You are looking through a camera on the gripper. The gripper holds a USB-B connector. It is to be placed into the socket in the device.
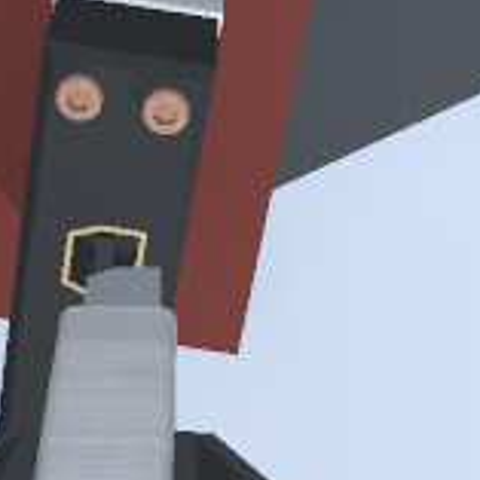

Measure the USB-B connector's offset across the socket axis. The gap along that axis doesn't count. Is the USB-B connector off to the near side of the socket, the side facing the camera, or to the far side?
near
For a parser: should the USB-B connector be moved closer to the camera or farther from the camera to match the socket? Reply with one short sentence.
It should be moved farther from the camera.
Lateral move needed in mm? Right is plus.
-3.0 mm
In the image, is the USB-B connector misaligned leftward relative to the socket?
No
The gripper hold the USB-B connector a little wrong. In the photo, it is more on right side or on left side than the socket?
Right side
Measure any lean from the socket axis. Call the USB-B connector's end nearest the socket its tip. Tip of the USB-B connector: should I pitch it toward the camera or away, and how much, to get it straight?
Toward, 3°
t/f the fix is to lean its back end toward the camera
false
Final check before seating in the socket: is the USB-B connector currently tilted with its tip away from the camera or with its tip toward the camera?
It is tilted with its tip 3° away from the camera.
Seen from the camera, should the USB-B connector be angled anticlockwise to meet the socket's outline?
No
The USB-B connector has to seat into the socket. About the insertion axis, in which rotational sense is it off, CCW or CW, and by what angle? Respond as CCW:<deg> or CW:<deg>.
CCW:9
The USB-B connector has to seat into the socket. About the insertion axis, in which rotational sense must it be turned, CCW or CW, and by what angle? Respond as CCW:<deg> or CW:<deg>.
CW:9
